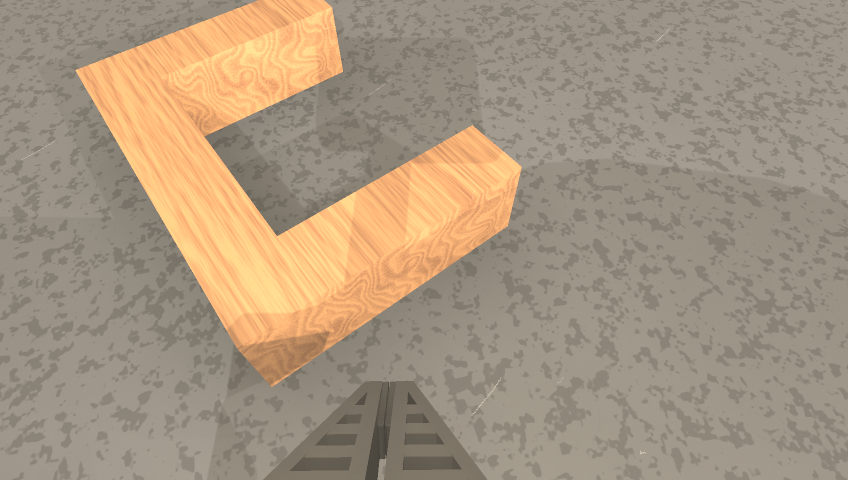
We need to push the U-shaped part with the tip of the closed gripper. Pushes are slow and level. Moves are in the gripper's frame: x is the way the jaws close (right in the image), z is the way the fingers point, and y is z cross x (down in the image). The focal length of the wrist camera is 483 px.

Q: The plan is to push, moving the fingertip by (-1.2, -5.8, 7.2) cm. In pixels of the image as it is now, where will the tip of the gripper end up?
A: (366, 150)

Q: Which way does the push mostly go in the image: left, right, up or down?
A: up

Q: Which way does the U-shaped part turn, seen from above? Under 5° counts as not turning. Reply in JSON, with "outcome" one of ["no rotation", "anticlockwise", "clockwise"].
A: {"outcome": "anticlockwise"}

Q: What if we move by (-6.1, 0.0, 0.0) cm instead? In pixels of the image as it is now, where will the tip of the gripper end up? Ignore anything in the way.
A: (168, 398)

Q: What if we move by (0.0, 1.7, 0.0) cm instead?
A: (392, 446)

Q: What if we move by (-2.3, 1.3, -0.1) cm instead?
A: (308, 440)

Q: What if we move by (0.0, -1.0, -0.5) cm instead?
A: (387, 376)
